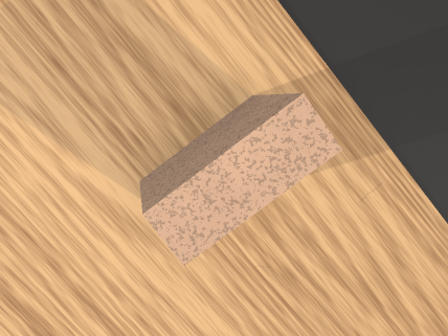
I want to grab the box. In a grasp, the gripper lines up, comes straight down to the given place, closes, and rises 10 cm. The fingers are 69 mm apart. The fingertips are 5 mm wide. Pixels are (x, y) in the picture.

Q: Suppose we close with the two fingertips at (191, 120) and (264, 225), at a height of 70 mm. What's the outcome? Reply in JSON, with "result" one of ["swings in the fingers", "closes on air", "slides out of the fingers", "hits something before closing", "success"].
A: {"result": "success"}
